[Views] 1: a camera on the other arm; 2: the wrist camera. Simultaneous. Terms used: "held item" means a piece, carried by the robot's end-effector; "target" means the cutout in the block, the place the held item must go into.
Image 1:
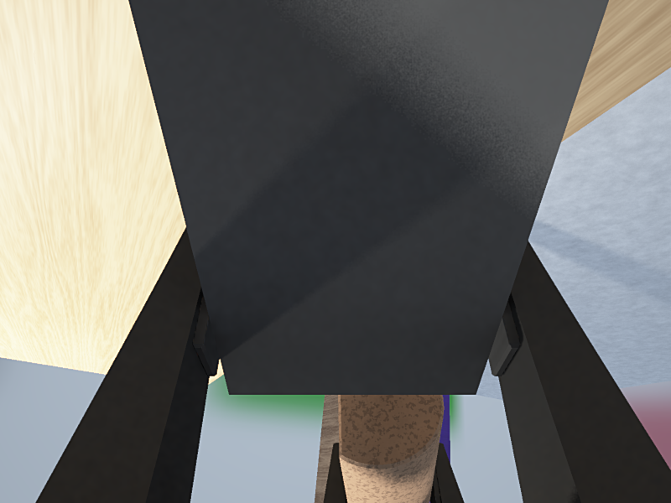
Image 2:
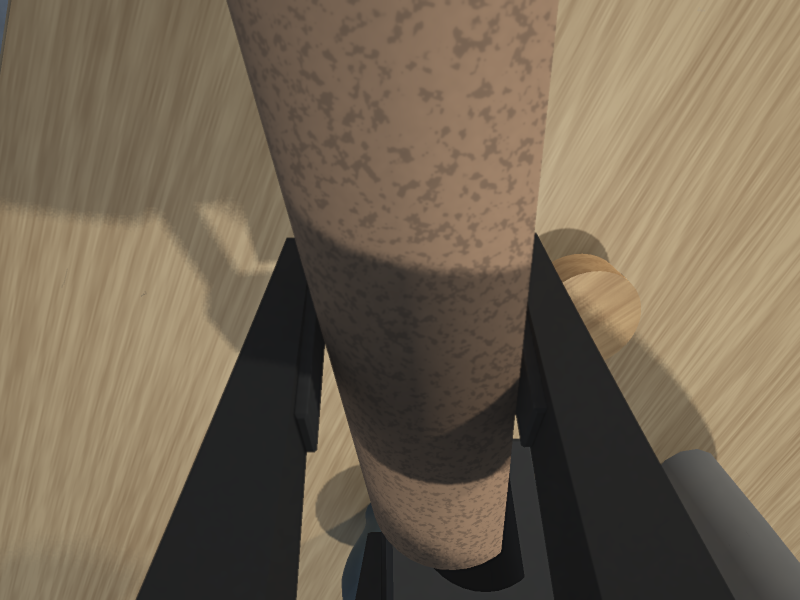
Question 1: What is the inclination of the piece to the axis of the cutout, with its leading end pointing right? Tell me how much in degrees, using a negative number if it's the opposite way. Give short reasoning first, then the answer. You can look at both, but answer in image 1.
Leading end at [375, 399]
50 mm back along its center line: [379, 481]
If it were straight, that would be at [366, 493]
The difference has a component of 12.8 px right
At about 3.37 px/mm, that's 12.8 / 3.37 = 3.8 mm
Its back end leans asin(3.8 / 50) = 4° that way, so its leading end points left
=> -4
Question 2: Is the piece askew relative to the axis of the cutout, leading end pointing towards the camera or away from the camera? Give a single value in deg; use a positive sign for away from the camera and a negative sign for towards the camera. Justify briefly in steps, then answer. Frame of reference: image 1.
Leading end at [375, 399]
50 mm back along its center line: [379, 481]
If it were straight, that would be at [366, 493]
The difference has a component of 12.9 px away from the camera
At about 3.42 px/mm, that's 12.9 / 3.42 = 3.8 mm
Its back end leans asin(3.8 / 50) = 4° that way, so its leading end points towards the camera
=> -4
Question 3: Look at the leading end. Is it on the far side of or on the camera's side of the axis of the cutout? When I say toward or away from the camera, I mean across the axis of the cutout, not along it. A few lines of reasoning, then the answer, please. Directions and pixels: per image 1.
Image 1: leading end at [375, 399], cutout at [334, 301]
Image 2: leading end at [448, 490], cutout at [479, 521]
Let g be the gap along the axis, d the offset away from image 1's camera, and s the offset to the right in image 1
s ≈ 9.6 mm
In image 1 it looks 22.2 mm out along the axis: 0.69 g - 0.73 d + 0.05 s = 22.2
In image 2 it looks 3.5 mm out along the axis: 0.34 g + 0.84 d - 0.42 s = 3.5
Solving: g = 28.7 mm, d = -2.6 mm
=> Camera's side
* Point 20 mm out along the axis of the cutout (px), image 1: [334, 364]
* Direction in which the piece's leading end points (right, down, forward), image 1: [-0.08, -0.71, -0.70]
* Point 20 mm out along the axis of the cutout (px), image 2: [488, 489]
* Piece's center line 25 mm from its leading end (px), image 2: [444, 422]
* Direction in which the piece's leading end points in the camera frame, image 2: [0.09, 0.69, 0.72]
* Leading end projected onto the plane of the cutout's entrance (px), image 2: [441, 537]
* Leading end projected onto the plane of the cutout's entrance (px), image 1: [384, 314]
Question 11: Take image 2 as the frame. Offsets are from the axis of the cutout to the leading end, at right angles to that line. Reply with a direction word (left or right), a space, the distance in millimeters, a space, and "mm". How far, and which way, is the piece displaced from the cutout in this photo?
left 7.9 mm
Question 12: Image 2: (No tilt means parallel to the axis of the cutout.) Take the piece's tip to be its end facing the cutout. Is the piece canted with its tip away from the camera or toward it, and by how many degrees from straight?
Tip toward the camera, 2°
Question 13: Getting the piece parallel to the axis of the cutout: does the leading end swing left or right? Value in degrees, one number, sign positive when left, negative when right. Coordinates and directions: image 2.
6
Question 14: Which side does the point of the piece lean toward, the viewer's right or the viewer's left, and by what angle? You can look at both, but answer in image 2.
The viewer's right, 6°
